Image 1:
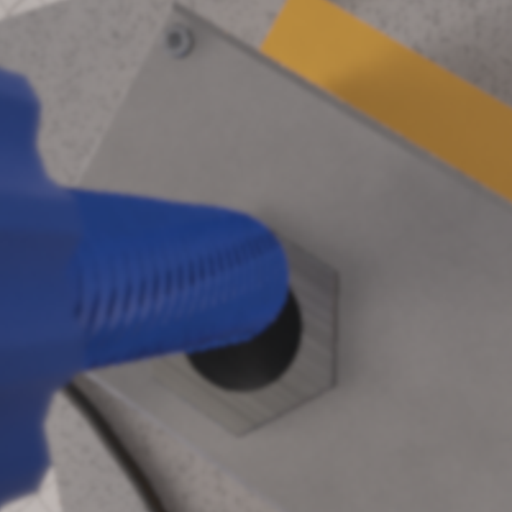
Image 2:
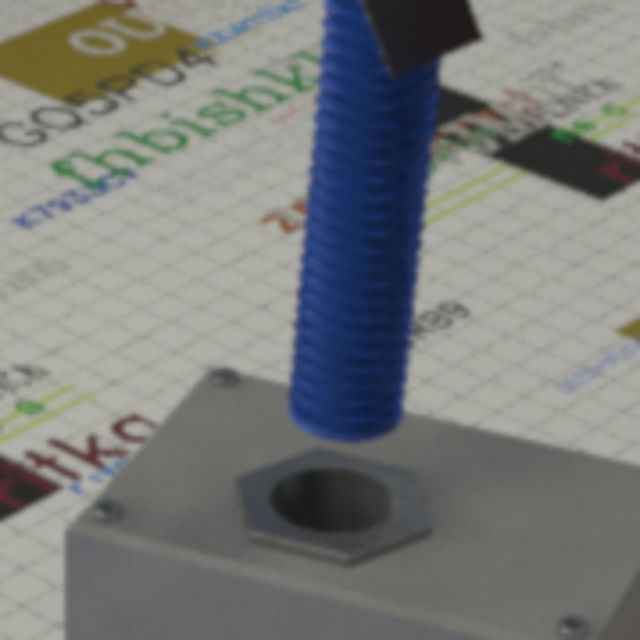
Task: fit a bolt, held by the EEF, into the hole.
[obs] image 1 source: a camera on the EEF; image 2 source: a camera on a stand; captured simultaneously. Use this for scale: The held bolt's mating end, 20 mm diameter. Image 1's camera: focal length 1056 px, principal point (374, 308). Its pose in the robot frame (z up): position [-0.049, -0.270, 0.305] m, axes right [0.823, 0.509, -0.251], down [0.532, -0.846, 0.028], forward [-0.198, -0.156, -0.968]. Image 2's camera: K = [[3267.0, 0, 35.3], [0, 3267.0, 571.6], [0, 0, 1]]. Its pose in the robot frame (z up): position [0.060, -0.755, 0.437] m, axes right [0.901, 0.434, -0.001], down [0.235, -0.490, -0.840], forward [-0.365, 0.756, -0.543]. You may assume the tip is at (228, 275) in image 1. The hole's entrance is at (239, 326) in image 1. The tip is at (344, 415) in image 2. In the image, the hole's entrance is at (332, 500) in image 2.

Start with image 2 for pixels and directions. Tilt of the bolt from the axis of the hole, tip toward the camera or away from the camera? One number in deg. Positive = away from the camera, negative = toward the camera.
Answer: 0
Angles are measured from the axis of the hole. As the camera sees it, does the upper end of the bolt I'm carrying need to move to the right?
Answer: No
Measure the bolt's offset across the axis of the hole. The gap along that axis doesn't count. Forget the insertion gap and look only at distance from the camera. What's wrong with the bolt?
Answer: Too far from the camera.
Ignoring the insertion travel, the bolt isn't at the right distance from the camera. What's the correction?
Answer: Bring it closer to the camera.
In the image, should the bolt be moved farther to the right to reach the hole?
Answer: No
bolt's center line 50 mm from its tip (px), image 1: (54, 280)
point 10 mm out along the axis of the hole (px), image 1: (214, 329)
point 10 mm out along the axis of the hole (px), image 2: (335, 449)
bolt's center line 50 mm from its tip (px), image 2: (371, 147)
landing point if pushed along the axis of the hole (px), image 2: (341, 474)
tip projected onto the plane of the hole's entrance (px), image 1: (256, 276)
